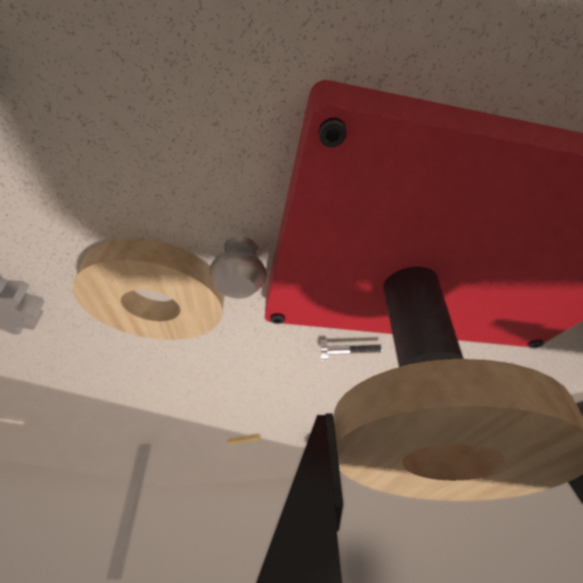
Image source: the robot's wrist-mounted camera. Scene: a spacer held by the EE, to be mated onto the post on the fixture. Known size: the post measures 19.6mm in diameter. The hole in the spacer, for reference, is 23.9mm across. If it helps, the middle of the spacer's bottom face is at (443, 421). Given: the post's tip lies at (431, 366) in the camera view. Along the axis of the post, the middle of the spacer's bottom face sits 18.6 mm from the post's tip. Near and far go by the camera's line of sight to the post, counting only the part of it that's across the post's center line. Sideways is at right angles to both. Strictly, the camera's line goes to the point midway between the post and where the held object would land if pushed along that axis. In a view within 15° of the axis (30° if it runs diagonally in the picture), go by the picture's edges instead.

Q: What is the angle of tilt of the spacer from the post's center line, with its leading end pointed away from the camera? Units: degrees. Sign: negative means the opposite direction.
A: 10.9
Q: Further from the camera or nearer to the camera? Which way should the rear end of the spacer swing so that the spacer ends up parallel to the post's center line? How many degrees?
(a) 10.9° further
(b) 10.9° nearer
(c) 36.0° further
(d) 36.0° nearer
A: a
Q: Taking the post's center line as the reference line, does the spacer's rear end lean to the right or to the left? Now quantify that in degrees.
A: Left, 1.6°
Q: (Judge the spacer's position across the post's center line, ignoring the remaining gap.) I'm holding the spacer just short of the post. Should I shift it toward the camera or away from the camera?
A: I should shift it away from the camera.
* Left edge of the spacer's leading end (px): (338, 429)
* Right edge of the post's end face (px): (464, 360)
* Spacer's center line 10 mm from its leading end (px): (451, 460)
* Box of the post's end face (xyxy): [399, 352, 464, 377]
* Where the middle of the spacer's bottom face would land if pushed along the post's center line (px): (427, 358)
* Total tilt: 11.0°
